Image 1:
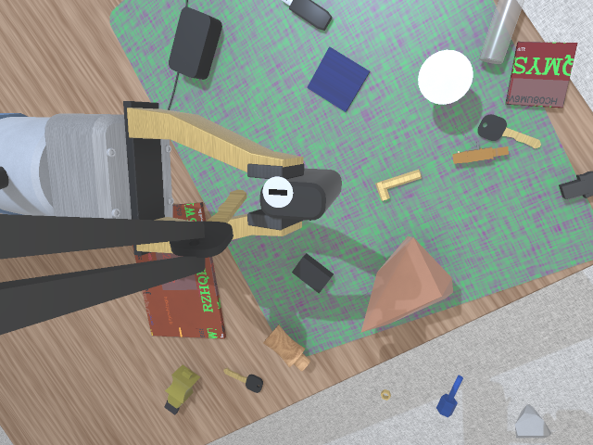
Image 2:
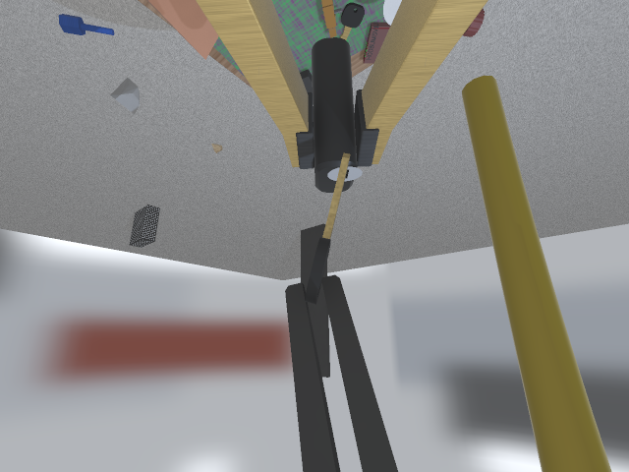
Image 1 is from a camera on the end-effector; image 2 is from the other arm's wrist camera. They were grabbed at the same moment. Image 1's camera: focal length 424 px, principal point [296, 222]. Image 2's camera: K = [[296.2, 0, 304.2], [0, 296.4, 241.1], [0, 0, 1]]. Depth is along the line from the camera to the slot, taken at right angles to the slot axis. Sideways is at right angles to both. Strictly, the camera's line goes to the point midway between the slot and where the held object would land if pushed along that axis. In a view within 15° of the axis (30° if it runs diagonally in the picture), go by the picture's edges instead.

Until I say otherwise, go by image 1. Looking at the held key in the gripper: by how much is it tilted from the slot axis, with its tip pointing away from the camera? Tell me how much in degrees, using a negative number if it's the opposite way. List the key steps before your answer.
Tip at [240, 192]
50 mm back along its center line: [194, 247]
If it were straight, that would be at [191, 213]
The difference has a component of 15.5 px away from the camera
At about 2.43 px/mm, that's 15.5 / 2.43 = 6.4 mm
Its back end leans asin(6.4 / 50) = 7° that way, so its tip points toward the camera
Answer: -7
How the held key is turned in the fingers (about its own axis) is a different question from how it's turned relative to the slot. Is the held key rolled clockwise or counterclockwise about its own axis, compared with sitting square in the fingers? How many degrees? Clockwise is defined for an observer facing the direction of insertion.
Clockwise, 4°
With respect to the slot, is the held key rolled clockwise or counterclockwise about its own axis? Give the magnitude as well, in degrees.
Counterclockwise, 1°
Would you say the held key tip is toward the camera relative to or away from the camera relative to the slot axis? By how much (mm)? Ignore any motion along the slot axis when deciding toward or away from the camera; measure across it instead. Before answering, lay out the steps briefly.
Image 1: tip at [240, 192], slot at [277, 192]
Image 2: tip at [346, 155], slot at [344, 174]
Let g be the gap along the axis, d the offset away from image 1's camera, and s the offset downward in image 1
s ≈ -7.8 mm
In image 1 it looks 15.2 mm out along the axis: 0.31 g + 0.95 d + 0.06 s = 15.2
In image 2 it looks -6.6 mm out along the axis: 0.91 g - 0.38 d + 0.15 s = -6.6
Solving: g = 0.8 mm, d = 16.2 mm
Answer: Away, 16.2 mm
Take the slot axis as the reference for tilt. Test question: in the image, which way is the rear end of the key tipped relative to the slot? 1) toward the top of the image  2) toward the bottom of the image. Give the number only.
2
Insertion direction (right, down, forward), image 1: [0.23, -0.22, 0.95]
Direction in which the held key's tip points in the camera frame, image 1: [0.23, -0.47, 0.85]
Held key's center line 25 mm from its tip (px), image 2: [330, 220]
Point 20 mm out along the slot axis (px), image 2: [347, 220]
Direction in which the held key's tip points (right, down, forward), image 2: [0.25, -0.95, 0.19]
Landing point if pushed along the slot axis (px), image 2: [346, 153]
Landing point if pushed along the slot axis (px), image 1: [240, 191]
